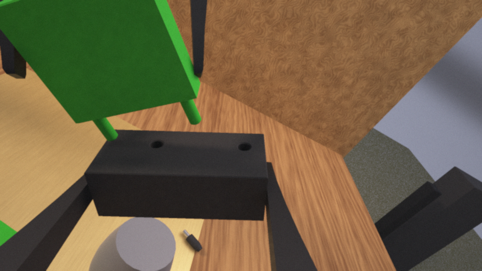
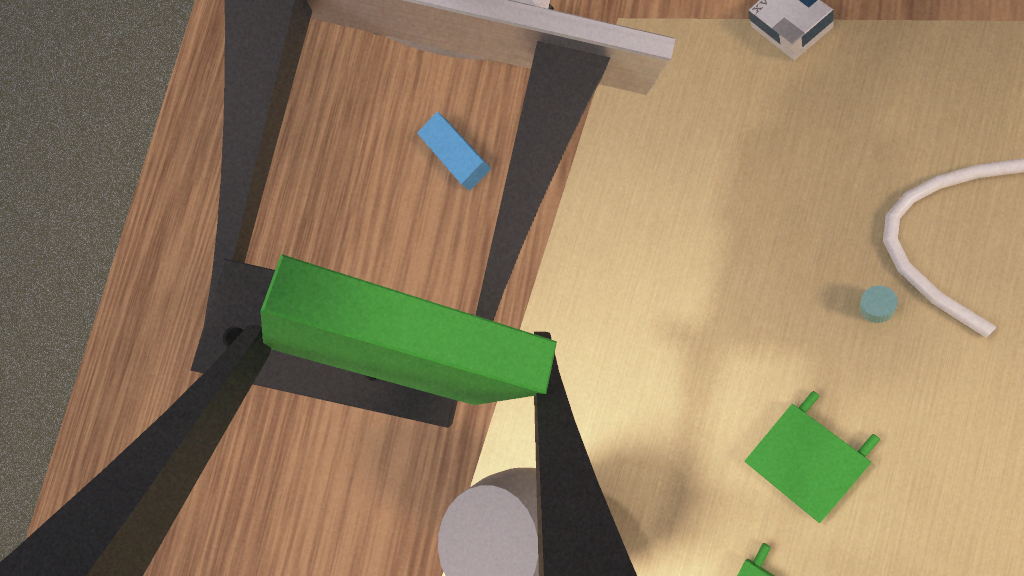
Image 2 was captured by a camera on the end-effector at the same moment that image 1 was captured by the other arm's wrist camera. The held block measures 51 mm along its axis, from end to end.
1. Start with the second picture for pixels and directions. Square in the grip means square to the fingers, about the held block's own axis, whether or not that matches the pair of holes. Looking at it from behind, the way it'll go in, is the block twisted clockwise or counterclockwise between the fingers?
clockwise
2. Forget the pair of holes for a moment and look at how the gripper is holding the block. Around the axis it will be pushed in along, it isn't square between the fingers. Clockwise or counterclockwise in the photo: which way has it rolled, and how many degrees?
clockwise, 12 degrees
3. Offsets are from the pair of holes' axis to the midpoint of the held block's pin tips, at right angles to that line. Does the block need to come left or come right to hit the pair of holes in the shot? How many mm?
Left, 16 mm
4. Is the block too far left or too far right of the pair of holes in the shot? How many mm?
Right, 16 mm
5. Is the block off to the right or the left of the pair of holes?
It's off to the right.
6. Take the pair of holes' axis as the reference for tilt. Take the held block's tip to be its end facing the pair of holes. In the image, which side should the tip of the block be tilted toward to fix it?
Right
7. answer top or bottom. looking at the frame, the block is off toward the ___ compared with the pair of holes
bottom
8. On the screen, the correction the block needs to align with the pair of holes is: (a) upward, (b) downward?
(a) upward
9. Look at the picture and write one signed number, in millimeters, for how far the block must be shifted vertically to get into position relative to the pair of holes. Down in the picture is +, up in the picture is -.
-3 mm
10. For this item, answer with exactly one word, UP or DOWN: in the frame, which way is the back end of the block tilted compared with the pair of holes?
UP
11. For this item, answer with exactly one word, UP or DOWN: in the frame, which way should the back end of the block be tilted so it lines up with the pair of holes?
DOWN
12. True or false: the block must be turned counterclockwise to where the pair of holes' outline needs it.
True
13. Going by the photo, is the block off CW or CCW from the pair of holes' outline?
It's off 2° CW.
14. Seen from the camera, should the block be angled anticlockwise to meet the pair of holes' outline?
Yes
